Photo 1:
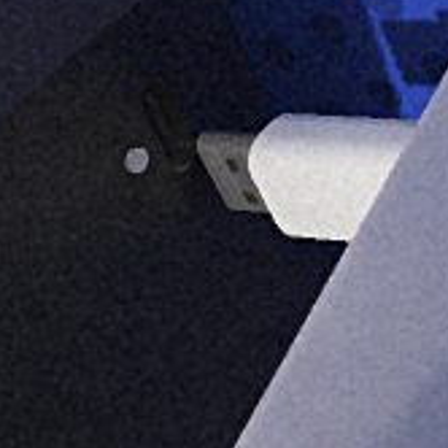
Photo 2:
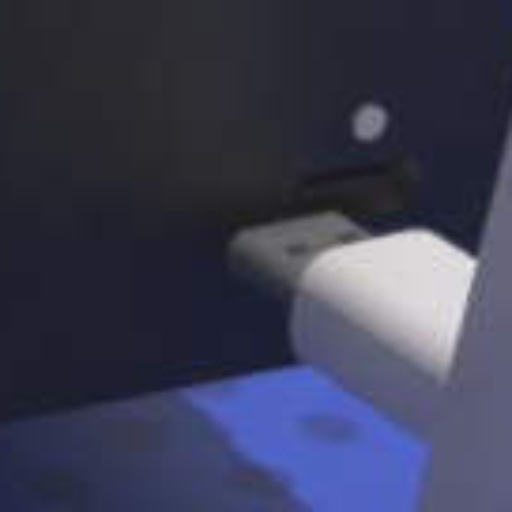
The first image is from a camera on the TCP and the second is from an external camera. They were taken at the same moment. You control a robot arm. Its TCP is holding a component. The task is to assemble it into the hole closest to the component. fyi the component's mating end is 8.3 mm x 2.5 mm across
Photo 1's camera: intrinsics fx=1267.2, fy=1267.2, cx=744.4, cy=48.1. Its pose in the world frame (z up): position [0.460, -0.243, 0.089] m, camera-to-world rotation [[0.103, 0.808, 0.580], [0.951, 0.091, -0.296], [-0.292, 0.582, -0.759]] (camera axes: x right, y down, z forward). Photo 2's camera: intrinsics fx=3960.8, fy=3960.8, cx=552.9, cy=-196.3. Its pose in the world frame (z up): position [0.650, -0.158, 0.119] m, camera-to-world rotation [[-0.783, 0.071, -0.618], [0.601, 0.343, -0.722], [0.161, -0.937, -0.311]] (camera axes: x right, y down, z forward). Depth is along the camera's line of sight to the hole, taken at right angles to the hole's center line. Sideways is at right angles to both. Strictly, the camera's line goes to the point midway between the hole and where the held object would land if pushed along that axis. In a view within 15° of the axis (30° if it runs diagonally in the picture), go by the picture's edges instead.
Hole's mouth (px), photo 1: (169, 125)
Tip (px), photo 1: (219, 170)
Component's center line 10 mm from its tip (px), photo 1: (314, 177)
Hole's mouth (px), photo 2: (355, 191)
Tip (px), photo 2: (282, 240)
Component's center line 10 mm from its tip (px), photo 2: (396, 315)
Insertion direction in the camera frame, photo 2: [-0.60, -0.34, 0.72]
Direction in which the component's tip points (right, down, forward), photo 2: [-0.66, -0.33, 0.67]
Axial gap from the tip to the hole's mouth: 1.6 mm
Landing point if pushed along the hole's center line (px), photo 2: (266, 228)
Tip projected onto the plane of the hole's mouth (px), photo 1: (204, 167)
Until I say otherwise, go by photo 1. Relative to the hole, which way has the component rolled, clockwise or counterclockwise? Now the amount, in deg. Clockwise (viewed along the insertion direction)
0°
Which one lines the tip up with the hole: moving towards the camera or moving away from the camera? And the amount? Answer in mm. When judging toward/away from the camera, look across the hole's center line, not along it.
5.2 mm towards
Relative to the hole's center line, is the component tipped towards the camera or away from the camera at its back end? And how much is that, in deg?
3° towards
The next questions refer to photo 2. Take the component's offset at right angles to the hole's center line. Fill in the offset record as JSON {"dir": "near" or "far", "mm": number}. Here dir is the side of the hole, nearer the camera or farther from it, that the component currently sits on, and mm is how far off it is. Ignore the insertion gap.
{"dir": "near", "mm": 3.9}
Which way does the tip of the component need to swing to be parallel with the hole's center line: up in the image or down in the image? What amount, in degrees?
3° up
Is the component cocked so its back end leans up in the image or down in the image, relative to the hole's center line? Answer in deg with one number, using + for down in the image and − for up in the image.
-3
